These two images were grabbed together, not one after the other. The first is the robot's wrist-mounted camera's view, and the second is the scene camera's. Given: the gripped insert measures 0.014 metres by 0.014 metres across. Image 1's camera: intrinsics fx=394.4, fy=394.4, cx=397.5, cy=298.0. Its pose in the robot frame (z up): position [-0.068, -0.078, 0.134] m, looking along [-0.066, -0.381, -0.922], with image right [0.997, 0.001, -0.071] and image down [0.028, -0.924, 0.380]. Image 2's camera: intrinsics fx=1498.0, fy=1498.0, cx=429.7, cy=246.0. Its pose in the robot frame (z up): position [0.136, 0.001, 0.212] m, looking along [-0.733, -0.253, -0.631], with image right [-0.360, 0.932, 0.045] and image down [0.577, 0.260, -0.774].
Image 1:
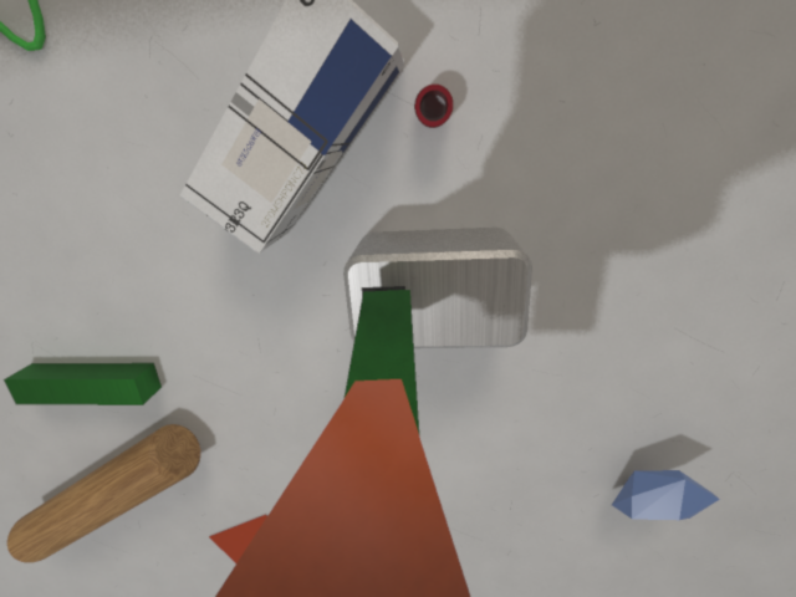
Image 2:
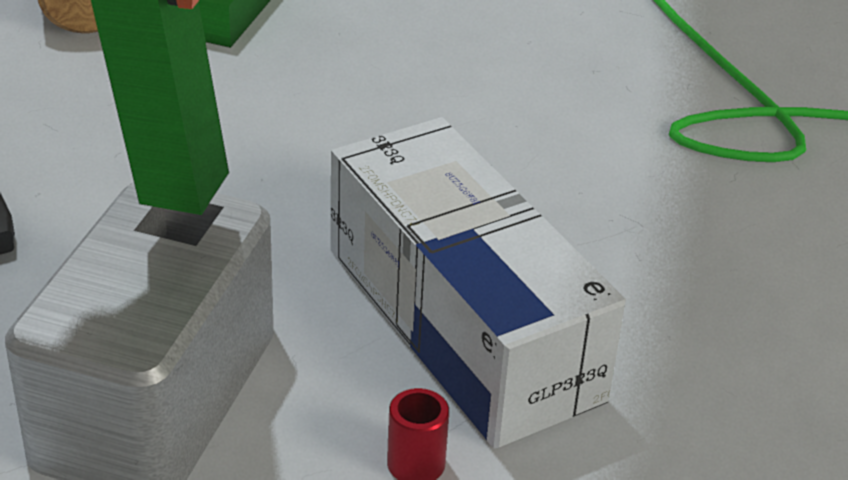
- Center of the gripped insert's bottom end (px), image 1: (388,311)
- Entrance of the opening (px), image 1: (384,306)
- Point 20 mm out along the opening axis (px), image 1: (377,335)
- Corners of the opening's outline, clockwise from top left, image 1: (361,287), (405,286), (407,326), (365,326)
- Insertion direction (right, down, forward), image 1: [0.07, -0.38, 0.92]
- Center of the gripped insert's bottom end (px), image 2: (184,188)
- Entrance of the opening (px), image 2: (179,218)
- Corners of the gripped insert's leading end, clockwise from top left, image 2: (168,162), (229,172), (201,215), (138,204)
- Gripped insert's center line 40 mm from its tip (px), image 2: (150,23)
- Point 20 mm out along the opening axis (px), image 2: (173,141)
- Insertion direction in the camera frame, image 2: [-0.04, 0.77, 0.63]
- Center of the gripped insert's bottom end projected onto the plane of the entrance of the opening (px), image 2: (187,228)
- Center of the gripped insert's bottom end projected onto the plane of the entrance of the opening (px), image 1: (391,298)

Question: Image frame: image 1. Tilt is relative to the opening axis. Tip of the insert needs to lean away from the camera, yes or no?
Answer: Yes

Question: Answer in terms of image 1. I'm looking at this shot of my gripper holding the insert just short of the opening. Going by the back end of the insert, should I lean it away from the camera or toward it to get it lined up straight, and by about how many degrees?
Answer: Toward the camera, 3°

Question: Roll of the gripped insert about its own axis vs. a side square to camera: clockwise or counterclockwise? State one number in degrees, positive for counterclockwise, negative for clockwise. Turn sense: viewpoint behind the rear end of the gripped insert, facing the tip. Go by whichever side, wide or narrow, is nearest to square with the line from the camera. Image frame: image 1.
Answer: 6

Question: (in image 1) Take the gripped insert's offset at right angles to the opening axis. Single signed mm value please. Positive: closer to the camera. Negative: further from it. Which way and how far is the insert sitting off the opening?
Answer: 3.6

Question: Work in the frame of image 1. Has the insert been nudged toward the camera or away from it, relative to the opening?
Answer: Toward it

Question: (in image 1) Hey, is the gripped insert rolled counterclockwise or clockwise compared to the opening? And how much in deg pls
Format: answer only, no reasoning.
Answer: 0°

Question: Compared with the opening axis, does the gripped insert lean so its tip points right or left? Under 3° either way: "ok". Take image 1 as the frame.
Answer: Left

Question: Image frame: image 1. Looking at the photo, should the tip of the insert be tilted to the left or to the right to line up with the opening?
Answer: To the right.

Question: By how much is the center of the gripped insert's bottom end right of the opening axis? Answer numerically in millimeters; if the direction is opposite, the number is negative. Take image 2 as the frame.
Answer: 1.5

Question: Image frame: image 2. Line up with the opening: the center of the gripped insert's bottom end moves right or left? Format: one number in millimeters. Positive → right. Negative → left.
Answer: -1.5
